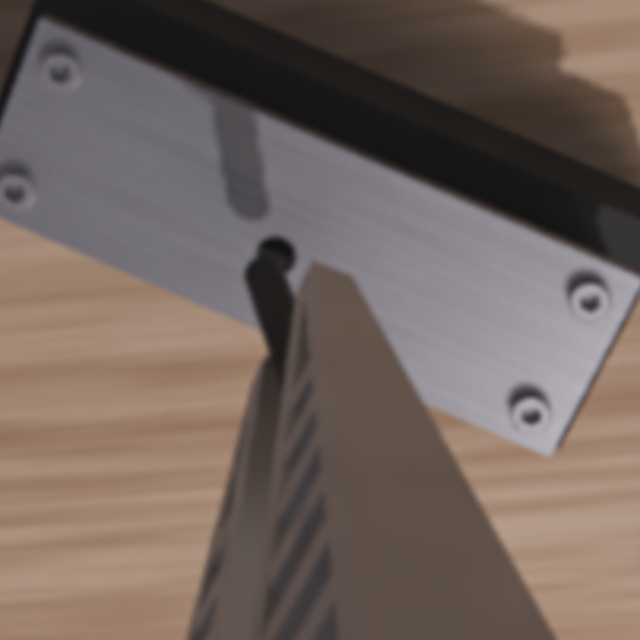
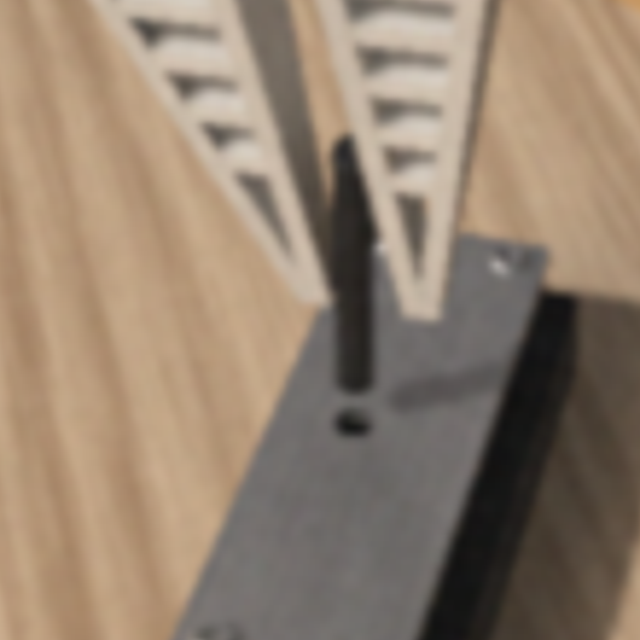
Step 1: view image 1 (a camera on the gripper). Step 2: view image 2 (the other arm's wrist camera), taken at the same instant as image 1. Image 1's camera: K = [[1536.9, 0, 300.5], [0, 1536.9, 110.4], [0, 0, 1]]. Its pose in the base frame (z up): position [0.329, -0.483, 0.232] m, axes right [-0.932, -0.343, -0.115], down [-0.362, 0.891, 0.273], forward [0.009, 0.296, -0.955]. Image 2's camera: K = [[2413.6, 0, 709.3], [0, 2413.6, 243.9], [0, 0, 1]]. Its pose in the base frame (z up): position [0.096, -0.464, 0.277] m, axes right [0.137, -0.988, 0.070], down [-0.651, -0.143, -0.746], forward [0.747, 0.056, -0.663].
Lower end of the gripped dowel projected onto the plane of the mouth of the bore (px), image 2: [356, 418]
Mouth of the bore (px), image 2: [354, 422]
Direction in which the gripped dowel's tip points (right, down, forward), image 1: [-0.16, -0.28, 0.95]
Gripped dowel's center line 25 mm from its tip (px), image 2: [354, 286]

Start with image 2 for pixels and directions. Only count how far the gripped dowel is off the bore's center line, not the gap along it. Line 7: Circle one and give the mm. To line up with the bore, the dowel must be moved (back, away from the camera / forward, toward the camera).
Forward, toward the camera, 0.8 mm

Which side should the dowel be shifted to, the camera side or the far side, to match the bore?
The camera side, 0.8 mm.
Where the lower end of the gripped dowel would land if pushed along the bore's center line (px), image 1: [270, 253]
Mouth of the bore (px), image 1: [276, 255]
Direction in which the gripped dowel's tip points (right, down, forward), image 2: [-0.12, 0.54, 0.83]

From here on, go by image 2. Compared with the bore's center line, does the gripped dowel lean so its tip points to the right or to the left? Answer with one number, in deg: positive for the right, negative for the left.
-1
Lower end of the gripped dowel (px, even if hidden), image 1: [263, 272]
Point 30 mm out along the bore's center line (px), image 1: [244, 344]
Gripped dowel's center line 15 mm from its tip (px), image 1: [279, 317]
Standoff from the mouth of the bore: 7.4 mm

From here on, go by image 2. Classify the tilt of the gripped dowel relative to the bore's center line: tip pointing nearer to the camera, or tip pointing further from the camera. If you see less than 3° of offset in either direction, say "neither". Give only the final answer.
Further

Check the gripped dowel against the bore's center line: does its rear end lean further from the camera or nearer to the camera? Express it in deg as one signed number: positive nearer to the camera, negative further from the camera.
16
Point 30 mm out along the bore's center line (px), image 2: [348, 264]
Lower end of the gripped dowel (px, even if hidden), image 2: [355, 380]
